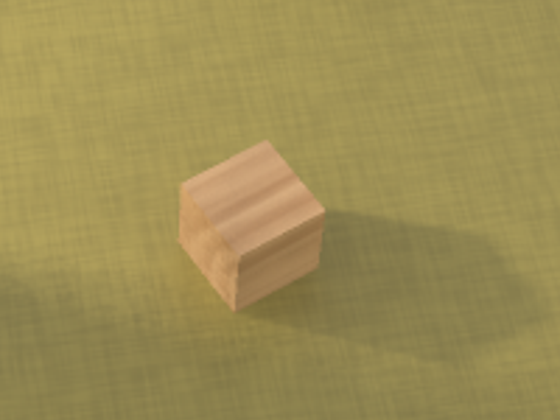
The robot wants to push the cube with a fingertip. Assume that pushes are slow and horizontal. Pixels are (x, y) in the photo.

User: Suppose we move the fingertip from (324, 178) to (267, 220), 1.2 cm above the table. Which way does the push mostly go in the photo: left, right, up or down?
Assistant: left

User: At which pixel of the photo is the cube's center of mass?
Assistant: (250, 226)

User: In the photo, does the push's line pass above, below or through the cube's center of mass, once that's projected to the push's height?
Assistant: Through it

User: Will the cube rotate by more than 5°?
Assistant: No.
